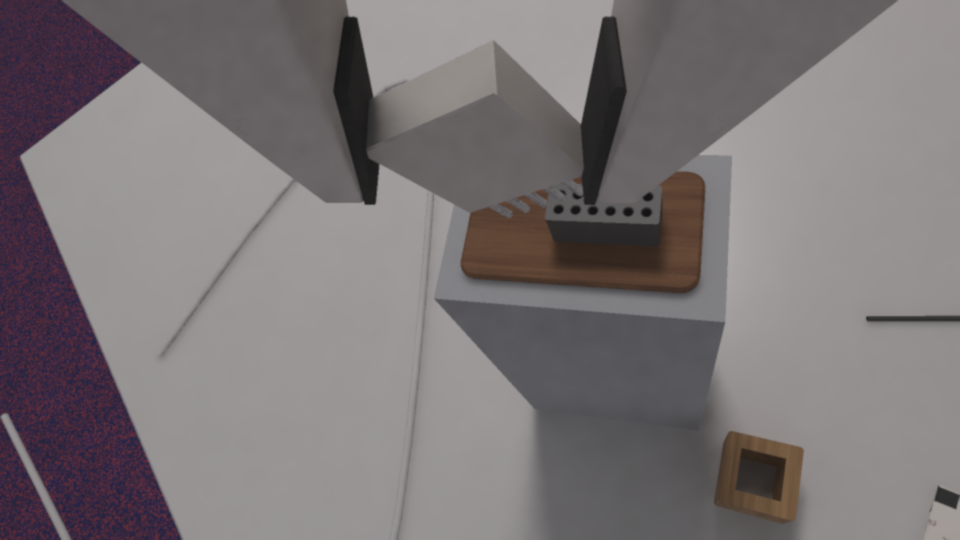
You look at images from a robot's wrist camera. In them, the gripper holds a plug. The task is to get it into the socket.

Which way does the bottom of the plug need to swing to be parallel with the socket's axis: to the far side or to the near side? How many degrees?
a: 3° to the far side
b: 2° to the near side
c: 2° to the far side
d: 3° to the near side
d
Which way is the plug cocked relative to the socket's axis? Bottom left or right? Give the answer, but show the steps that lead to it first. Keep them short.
Bottom at [551, 191]
30 mm back along its center line: [447, 117]
If it were straight, that would be at [515, 77]
The difference has a component of 76.1 px left
At about 7.47 px/mm, that's 76.1 / 7.47 = 10.2 mm
Its upper end leans asin(10.2 / 30) = 20° that way, so its bottom points right
Final answer: right
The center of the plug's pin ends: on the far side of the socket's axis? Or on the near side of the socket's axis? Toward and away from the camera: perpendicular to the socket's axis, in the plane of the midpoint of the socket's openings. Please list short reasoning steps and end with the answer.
Bottom at [551, 191], socket at [602, 203]
Gap along the axis ≈ 19.6 mm
Pushed straight in, it lands at [567, 240]
Its miss has a component of 27.8 px to the near side
Scale that way ≈ 4.4 px/mm
Offset = 27.8 / 4.4 = 6.3 mm
Final answer: near side
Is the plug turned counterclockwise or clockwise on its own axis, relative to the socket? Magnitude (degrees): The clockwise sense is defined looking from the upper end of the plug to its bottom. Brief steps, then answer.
Across its bottom, its midline runs from [508, 205] to [598, 176]
Matched to the socket, that would run from [509, 196] to [598, 185]
So it's rolled about 11° counterclockwise
Final answer: 11° counterclockwise
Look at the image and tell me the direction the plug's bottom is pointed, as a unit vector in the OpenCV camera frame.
[0.56, 0.24, 0.79]
